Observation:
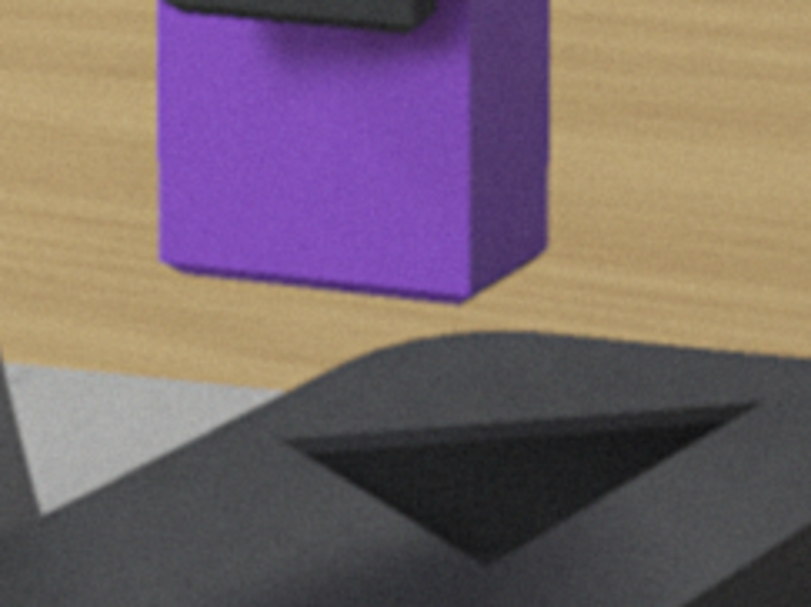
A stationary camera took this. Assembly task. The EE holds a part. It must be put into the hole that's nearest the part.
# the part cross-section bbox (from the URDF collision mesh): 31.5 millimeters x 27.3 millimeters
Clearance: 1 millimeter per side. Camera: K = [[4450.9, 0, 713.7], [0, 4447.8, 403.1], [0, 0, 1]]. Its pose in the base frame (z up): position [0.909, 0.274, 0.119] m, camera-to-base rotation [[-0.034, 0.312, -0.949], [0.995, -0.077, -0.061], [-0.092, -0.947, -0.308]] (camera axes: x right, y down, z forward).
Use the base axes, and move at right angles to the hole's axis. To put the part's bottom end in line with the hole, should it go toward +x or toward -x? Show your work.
Move to the right ≈ 7.2 mm, along [-0.12, 0.99, 0.00]
Move away from the viewer ≈ -5.0 mm, along [-0.99, -0.12, 0.00]
x: 7.2 × -0.12 + -5.0 × -0.99 = 4.1 mm
Answer: +x

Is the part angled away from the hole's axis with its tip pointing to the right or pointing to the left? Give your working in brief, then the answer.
Tip at [392, 280]
10 mm back along its center line: [392, 148]
If it were straight, that would be at [377, 153]
The difference has a component of 15.5 px to the right
At about 13.37 px/mm, that's 15.5 / 13.37 = 1.2 mm
Its back end leans asin(1.2 / 10) = 7° that way, so its tip points to the left
Answer: left

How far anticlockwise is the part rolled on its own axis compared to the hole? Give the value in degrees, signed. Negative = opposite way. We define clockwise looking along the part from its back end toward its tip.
24

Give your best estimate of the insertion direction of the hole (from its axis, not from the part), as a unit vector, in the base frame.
[0.00, 0.00, -1.00]

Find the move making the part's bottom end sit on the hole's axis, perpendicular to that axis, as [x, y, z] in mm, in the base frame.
[4.1, 7.8, 0.0]

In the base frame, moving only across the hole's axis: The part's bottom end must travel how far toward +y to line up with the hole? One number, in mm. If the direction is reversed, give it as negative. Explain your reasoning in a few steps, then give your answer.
Move to the right ≈ 7.2 mm, along [-0.12, 0.99, 0.00]
Move away from the viewer ≈ -5.0 mm, along [-0.99, -0.12, 0.00]
y: 7.2 × 0.99 + -5.0 × -0.12 = 7.7 mm
Answer: 7.7

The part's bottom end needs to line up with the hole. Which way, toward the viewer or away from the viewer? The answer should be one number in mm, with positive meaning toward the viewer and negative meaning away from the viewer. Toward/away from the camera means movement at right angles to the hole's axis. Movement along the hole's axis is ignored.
5.0

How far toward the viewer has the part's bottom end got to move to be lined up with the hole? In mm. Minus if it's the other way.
5.0

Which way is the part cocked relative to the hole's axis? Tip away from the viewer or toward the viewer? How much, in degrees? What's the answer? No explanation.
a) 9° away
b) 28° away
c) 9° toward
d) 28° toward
c

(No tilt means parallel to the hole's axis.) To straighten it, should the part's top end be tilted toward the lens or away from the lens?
Toward the lens, 9 degrees.

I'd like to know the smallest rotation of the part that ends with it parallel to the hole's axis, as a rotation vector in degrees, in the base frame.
[6, 10, 0]
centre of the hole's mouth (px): [510, 466]
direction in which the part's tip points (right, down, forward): [-0.01, 0.99, 0.15]
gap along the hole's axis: 14.1 mm
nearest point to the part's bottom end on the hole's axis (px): [490, 288]
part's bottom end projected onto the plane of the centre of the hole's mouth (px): [413, 456]
